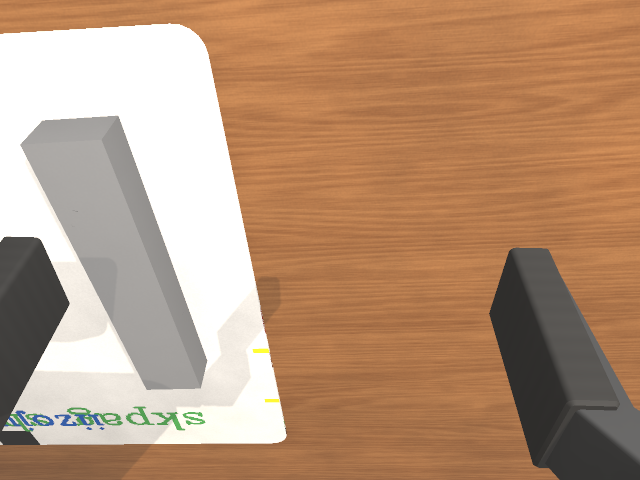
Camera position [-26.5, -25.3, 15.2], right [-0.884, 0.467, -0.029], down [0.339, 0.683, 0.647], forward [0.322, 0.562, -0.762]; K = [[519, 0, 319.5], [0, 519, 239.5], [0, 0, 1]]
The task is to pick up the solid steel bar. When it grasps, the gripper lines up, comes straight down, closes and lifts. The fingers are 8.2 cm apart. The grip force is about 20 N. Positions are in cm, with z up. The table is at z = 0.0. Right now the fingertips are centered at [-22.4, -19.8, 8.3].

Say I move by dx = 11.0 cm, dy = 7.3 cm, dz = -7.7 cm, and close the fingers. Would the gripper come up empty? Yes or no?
No

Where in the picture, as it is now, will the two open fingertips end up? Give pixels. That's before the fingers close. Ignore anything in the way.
[74, 336] and [257, 341]
